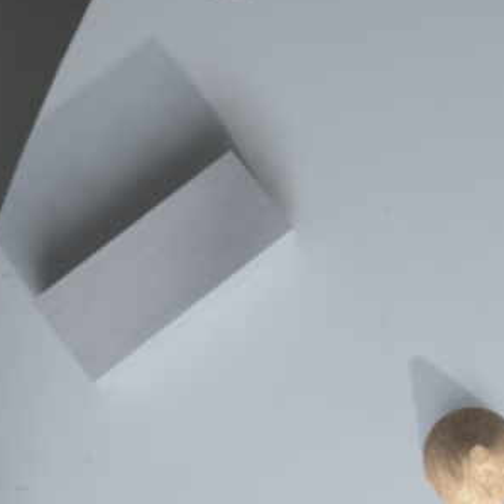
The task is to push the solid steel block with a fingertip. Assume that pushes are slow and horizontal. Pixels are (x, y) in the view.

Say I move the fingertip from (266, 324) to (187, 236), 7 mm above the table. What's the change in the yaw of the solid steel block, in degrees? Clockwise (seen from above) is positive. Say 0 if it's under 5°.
-41
